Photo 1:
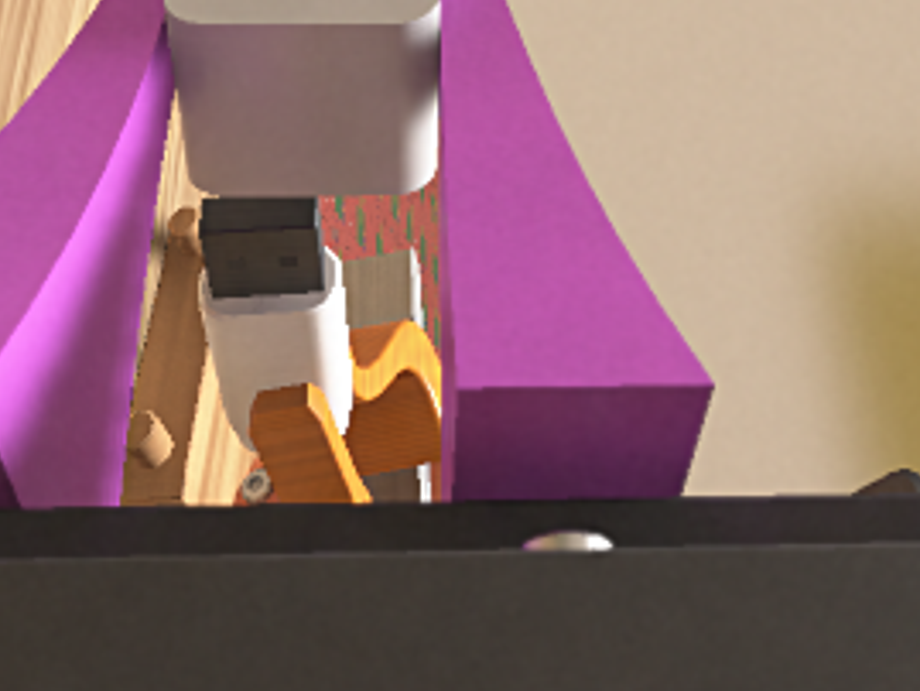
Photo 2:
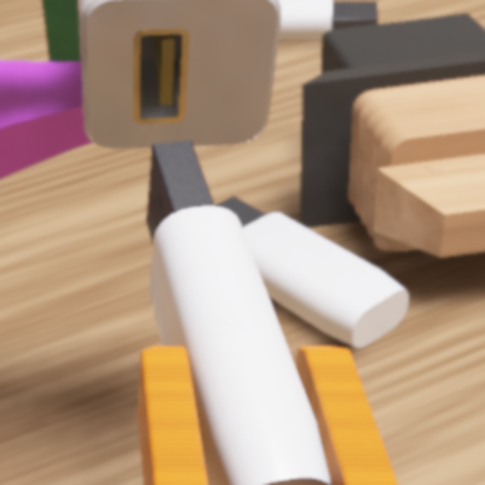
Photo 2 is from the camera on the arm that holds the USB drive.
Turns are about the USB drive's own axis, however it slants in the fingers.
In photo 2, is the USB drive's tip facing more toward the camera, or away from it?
away

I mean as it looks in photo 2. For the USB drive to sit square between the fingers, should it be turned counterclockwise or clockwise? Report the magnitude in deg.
0°
